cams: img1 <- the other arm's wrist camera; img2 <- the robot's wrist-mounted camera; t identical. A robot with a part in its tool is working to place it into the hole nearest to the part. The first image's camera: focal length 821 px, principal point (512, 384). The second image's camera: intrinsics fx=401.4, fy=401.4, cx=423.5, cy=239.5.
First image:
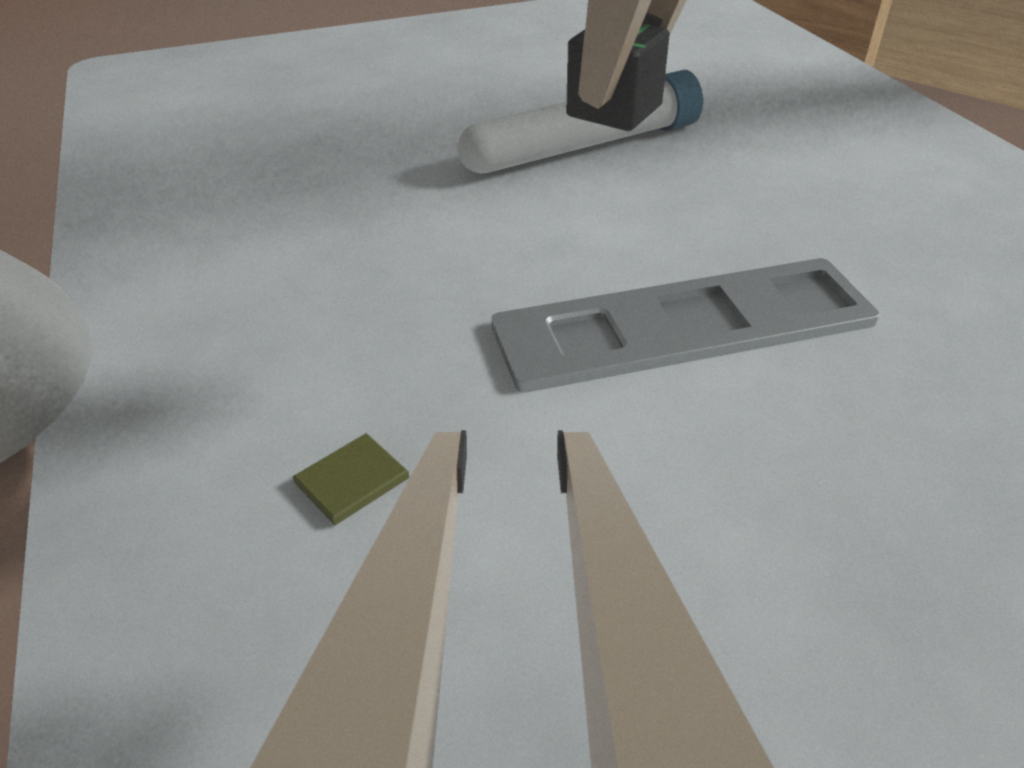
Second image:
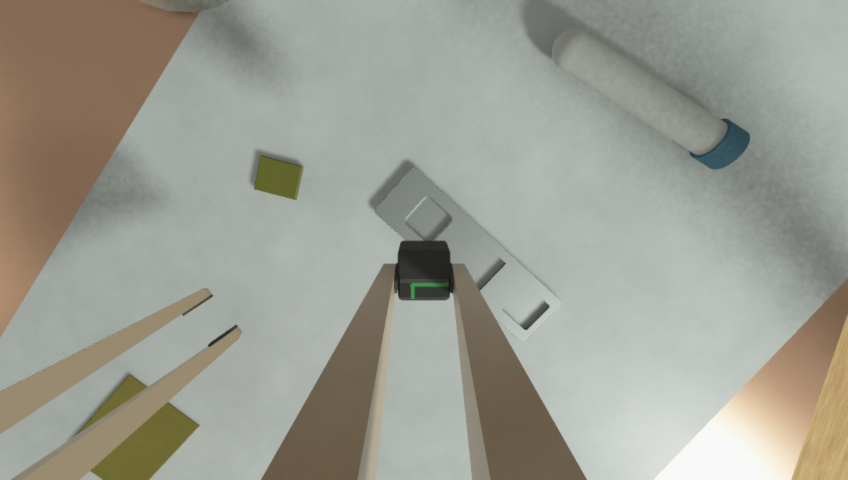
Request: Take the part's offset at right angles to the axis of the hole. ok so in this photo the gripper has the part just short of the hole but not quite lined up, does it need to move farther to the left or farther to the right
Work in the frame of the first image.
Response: farther to the left
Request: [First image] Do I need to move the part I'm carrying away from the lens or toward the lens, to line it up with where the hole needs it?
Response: I need to move it away from the lens.
